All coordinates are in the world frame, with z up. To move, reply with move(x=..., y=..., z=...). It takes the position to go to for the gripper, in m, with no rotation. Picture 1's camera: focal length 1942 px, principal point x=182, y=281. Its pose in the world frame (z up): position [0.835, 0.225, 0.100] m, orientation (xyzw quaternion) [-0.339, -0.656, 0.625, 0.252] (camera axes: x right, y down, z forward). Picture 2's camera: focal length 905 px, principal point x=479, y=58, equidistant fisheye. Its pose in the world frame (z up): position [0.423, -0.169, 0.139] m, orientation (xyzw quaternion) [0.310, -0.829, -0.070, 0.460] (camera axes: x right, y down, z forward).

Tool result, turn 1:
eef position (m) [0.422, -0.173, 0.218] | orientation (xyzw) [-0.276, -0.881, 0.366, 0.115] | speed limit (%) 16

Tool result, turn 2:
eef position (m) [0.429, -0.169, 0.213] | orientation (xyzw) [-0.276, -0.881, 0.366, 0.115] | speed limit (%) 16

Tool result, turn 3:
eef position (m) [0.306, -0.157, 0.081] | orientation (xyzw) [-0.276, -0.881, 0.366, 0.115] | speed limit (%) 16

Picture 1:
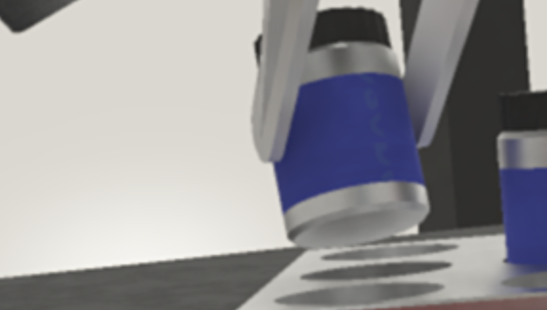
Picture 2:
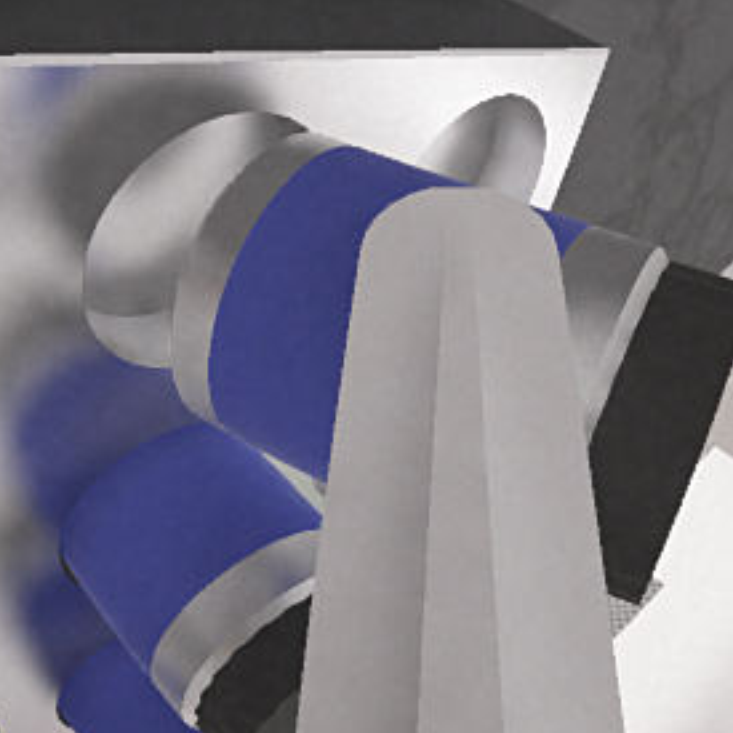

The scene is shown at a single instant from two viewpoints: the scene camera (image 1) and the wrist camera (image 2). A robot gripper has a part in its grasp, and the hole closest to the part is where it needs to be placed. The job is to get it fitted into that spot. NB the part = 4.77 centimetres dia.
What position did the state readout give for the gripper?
[0.306, -0.157, 0.081]
